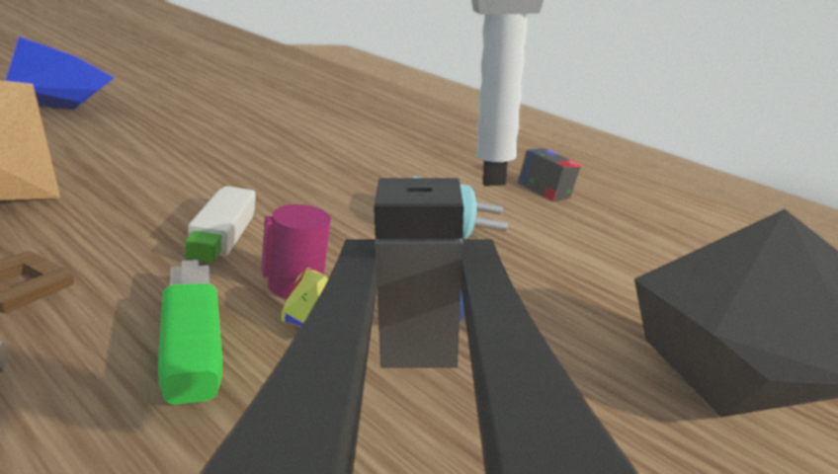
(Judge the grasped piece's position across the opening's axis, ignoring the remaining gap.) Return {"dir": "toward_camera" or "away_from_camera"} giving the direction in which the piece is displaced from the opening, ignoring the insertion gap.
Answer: {"dir": "away_from_camera"}
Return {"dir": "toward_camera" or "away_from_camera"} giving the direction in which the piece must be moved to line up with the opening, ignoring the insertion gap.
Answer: {"dir": "toward_camera"}
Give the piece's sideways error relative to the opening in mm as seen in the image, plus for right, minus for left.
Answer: +12.8 mm
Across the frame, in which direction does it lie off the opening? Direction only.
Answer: right
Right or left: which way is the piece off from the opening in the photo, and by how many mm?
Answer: Right, 12.8 mm
